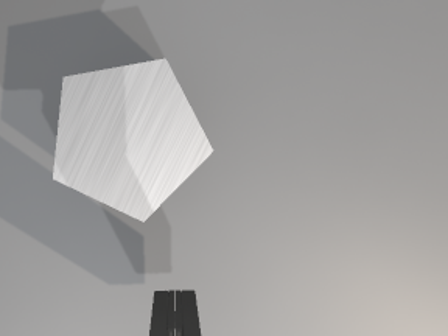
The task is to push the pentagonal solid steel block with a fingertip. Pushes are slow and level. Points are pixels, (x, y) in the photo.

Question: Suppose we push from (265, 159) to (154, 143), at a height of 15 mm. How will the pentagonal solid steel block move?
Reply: It slides along with almost no turn.
